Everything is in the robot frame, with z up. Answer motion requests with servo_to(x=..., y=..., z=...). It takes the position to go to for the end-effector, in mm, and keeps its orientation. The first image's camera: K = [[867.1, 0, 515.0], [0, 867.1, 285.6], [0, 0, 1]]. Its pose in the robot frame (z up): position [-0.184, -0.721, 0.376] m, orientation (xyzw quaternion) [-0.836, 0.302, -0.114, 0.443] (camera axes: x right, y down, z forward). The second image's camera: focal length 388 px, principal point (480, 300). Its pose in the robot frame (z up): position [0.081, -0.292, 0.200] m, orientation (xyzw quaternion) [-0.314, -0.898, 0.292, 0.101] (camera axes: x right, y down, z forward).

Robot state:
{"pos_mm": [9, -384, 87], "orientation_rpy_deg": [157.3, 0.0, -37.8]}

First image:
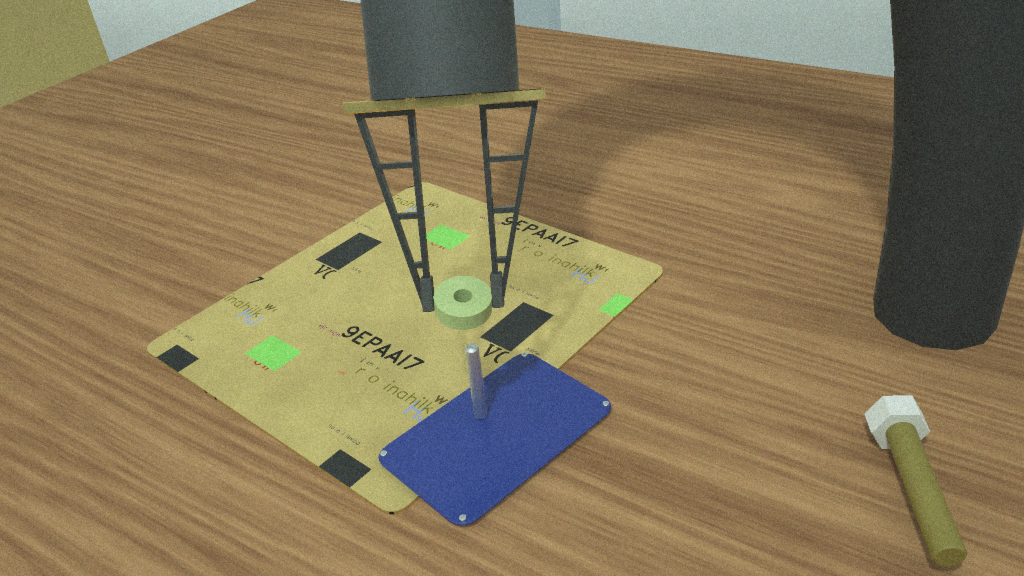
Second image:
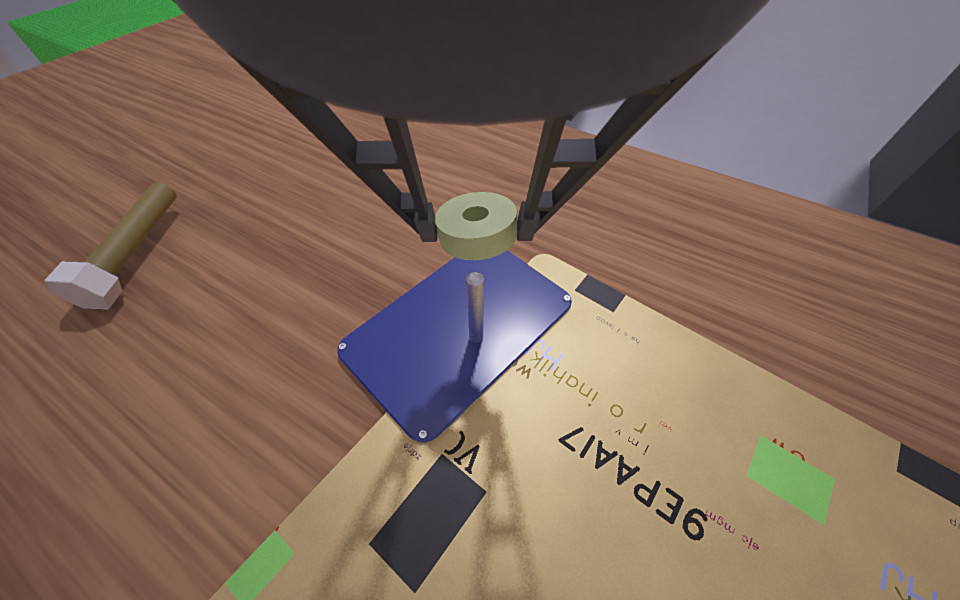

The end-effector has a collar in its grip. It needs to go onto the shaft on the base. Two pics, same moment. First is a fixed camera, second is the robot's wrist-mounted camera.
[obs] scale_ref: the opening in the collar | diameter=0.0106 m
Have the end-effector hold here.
servo_to(x=9, y=-384, z=87)
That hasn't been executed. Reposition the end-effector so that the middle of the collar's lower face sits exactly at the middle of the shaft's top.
servo_to(x=10, y=-385, z=60)
